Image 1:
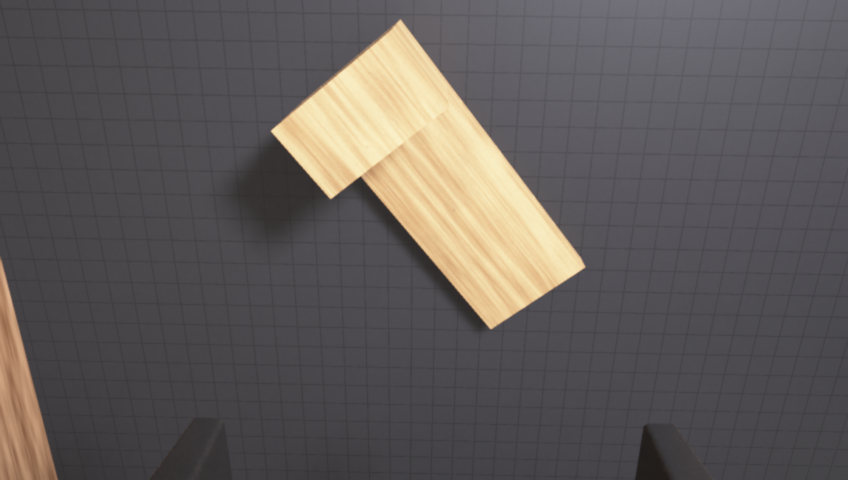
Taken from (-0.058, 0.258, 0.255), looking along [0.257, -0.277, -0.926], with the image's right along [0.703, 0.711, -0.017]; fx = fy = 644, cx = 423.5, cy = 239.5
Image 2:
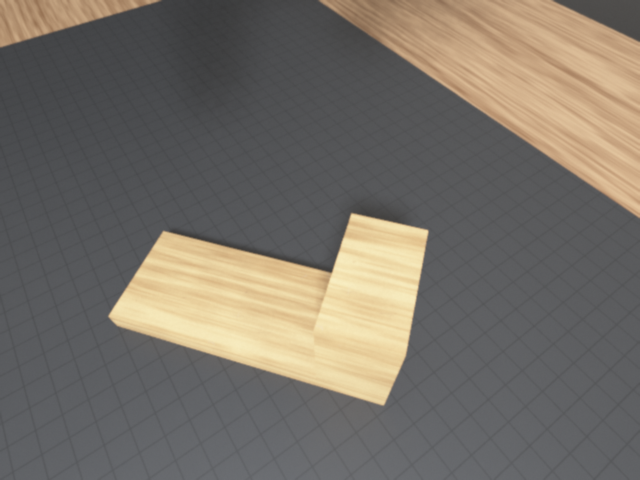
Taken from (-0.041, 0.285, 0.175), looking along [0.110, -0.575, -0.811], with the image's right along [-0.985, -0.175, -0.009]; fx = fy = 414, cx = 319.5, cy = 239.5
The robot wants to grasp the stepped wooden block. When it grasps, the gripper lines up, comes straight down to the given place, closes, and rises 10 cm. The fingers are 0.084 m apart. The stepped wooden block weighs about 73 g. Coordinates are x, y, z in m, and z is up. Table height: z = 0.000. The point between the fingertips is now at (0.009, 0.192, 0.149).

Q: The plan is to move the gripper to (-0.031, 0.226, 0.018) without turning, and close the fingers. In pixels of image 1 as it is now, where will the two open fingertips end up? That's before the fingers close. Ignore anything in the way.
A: (309, 98) and (540, 99)

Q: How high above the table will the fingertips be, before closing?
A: 0.018 m

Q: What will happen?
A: A finger hits the stepped wooden block on the way in.

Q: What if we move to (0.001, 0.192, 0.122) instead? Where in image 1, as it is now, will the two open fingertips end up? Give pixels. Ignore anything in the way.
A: (236, 366) and (582, 370)

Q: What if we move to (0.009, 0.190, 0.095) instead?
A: (282, 334) and (576, 337)

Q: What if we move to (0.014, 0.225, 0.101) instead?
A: (379, 279) and (698, 281)

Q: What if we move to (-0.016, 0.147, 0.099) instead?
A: (115, 379) and (405, 382)

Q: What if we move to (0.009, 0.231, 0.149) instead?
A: (359, 351) and (803, 355)

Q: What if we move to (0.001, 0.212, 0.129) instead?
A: (285, 332) and (659, 335)
